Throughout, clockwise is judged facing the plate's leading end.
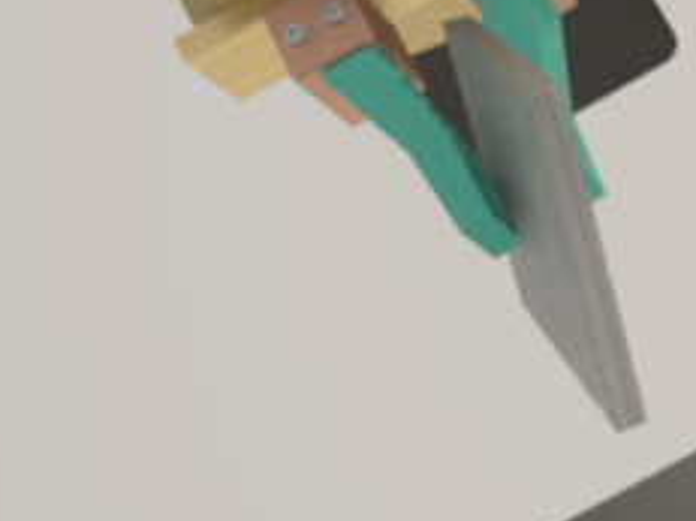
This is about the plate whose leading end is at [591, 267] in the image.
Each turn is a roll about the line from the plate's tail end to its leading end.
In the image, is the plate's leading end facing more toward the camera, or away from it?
Toward
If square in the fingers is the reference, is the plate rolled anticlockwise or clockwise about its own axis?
Clockwise
